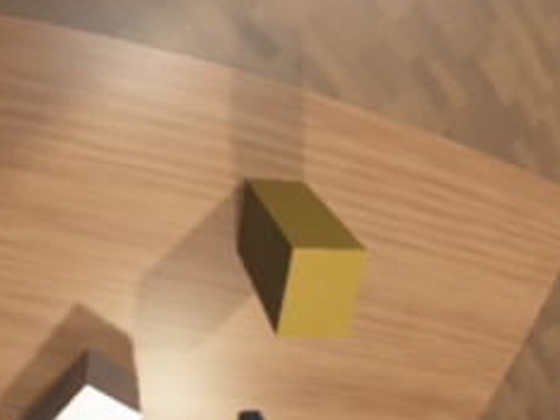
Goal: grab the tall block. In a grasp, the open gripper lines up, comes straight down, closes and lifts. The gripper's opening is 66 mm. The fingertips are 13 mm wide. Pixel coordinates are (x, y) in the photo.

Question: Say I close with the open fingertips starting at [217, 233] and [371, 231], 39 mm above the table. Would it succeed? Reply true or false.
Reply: true
